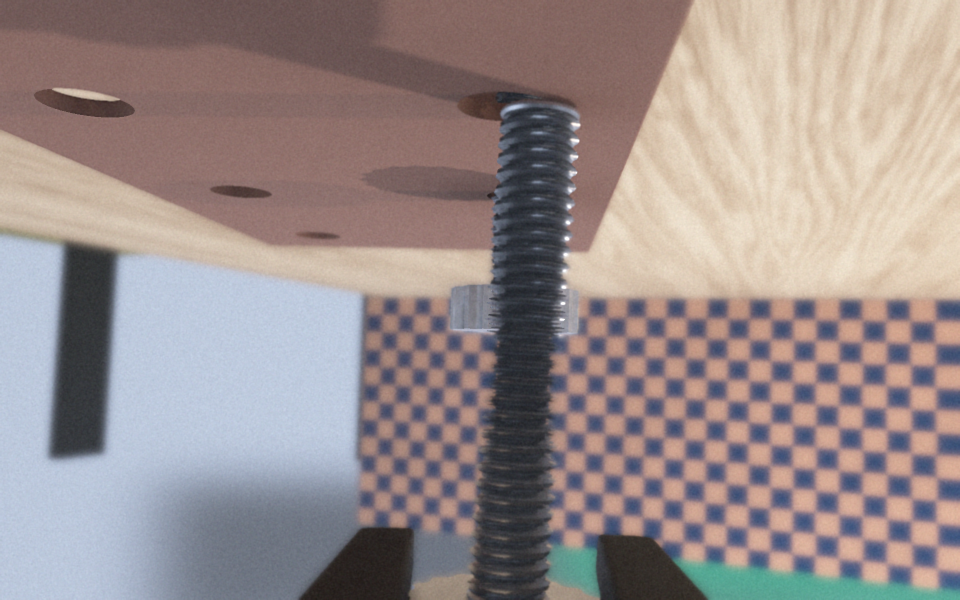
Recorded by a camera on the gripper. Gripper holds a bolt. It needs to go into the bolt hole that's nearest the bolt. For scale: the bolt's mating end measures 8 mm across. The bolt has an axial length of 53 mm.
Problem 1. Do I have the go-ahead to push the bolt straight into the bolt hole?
No. Swing the bolt's back end 2 deg to the right, pivoting on its tip. Shift the bolt 3.5 mm to the left. Then push it straight in.
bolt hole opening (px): (504, 107)
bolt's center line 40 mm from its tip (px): (512, 528)
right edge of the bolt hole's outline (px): (551, 108)
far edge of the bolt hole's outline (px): (504, 121)
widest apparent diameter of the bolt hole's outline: 94 px
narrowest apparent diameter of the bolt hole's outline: 30 px
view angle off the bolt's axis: 72 deg
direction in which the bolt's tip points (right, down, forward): [0.07, -0.99, 0.08]

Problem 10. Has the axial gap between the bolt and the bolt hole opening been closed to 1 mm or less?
yes
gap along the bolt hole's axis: 0.3 mm
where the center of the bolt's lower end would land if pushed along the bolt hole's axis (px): (540, 108)
